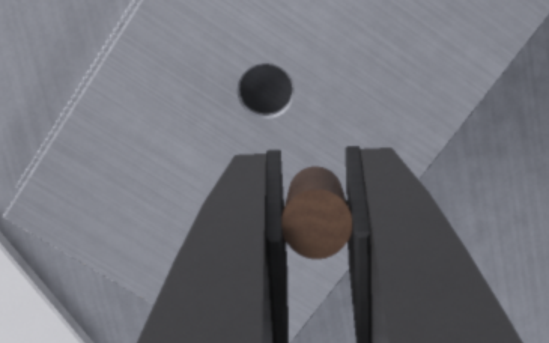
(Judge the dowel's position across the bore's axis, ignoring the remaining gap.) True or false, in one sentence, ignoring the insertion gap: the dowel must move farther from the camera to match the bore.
True, it must move farther from the camera.
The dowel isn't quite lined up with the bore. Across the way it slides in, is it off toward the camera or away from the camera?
toward
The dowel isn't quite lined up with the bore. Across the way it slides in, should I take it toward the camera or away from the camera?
away
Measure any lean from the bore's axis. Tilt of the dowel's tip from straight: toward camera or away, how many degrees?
Away, 18°
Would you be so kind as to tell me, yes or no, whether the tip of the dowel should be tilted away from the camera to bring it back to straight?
No
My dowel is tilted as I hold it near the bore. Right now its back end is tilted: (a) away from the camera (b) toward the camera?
b
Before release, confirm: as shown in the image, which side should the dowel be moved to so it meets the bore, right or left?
Left
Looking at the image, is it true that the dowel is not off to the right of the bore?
No
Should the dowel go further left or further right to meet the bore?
left
